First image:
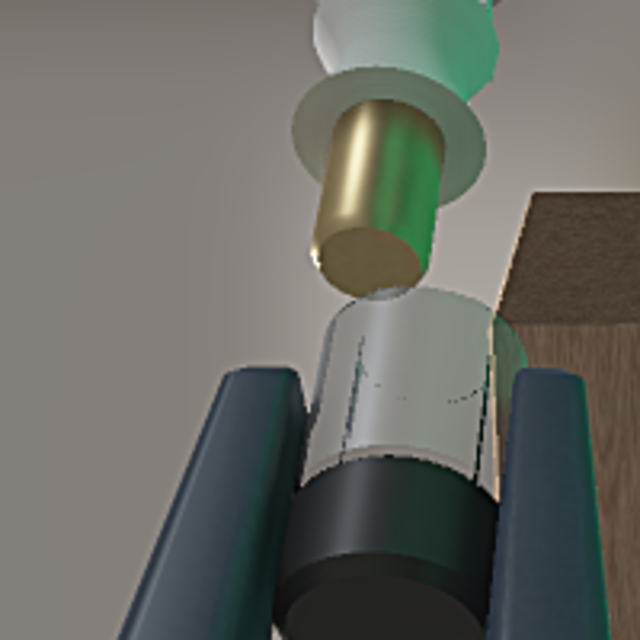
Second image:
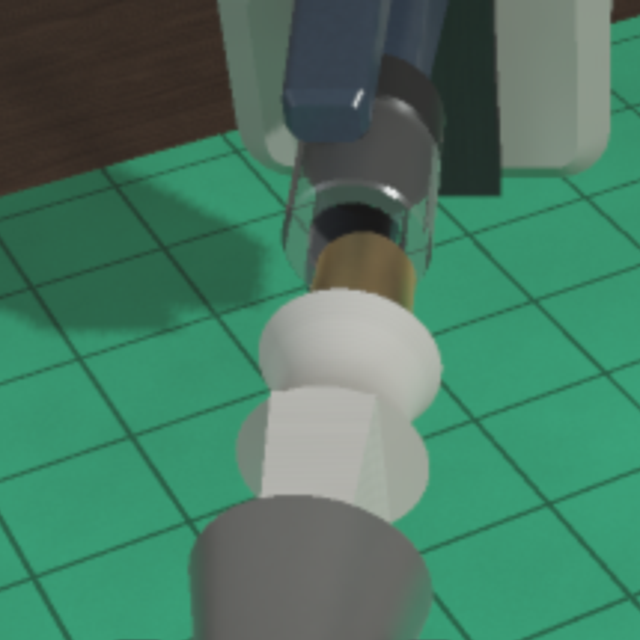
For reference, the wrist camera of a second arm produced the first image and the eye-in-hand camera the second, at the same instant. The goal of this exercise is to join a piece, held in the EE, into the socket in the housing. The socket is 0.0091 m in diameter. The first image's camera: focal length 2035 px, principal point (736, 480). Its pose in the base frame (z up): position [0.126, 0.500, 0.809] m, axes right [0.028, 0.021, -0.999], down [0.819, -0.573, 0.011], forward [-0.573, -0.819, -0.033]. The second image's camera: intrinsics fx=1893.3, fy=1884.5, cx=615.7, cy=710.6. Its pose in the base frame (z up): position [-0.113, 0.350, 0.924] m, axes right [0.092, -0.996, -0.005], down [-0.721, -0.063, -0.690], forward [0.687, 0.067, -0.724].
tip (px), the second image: (367, 269)
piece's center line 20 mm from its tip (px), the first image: (398, 88)
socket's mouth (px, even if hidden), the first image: (425, 355)
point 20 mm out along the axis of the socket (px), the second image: (337, 379)
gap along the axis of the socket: 11.7 mm
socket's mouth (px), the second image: (356, 246)
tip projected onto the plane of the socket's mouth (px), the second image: (377, 194)
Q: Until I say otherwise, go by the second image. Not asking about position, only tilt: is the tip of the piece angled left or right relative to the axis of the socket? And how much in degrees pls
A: 1 degree right
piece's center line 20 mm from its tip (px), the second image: (341, 414)
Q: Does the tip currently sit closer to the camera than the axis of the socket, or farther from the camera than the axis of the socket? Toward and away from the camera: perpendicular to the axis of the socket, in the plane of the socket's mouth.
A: closer
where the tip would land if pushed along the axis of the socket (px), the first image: (348, 379)
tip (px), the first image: (369, 264)
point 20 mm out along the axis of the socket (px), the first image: (453, 166)
